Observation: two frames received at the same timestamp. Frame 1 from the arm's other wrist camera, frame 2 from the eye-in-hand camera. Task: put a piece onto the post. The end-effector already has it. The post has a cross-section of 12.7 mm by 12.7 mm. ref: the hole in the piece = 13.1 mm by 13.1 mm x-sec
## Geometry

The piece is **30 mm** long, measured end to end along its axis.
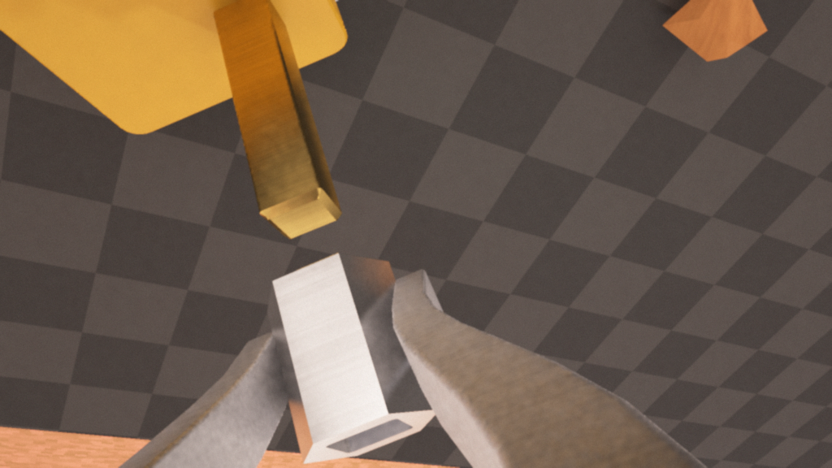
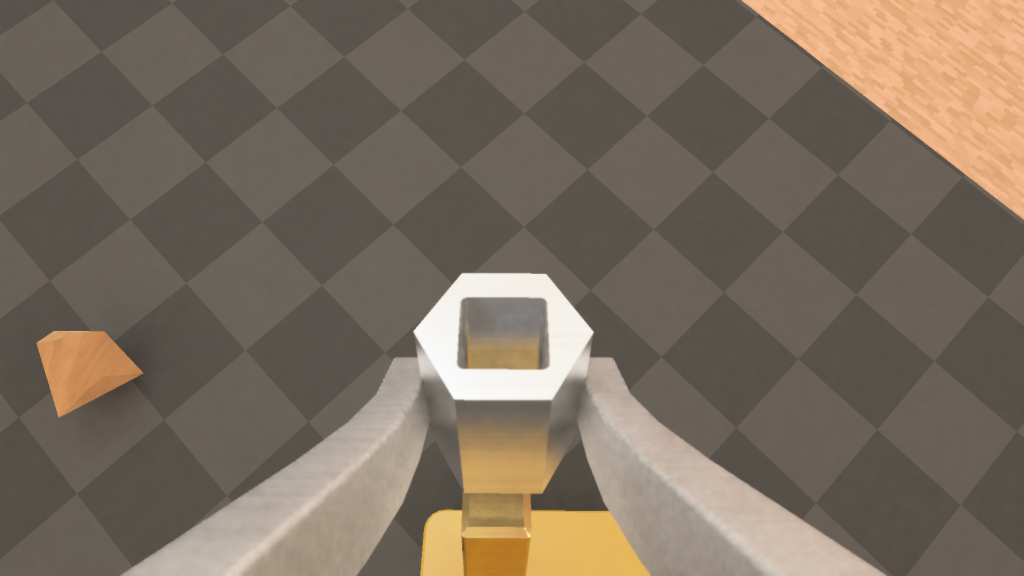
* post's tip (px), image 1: (304, 219)
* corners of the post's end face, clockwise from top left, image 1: (267, 218), (319, 197), (338, 220), (290, 239)

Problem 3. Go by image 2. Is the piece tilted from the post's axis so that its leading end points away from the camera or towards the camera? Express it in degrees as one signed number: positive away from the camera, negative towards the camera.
1

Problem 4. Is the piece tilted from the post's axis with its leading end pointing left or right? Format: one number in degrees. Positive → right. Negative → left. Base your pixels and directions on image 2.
1

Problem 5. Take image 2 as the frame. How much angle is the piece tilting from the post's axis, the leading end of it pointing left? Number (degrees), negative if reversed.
-1
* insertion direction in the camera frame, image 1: [-0.30, -0.85, 0.43]
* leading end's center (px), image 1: (327, 285)
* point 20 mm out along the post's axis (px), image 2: (498, 448)
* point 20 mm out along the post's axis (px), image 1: (329, 313)
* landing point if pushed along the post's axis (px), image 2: (502, 463)
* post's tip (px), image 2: (496, 500)

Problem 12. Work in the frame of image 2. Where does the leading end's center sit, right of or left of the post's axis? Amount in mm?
right, 1 mm
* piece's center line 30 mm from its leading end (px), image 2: (503, 332)
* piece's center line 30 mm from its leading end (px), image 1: (371, 435)

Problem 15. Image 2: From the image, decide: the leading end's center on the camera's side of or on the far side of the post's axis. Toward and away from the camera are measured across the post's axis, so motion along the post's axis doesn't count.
far side

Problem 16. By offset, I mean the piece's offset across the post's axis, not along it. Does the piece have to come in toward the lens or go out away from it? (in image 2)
in
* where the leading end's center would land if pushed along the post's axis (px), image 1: (313, 236)
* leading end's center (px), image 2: (503, 433)
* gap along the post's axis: 11 mm

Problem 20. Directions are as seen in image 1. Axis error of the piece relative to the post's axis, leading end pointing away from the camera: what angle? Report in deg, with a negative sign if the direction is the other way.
1
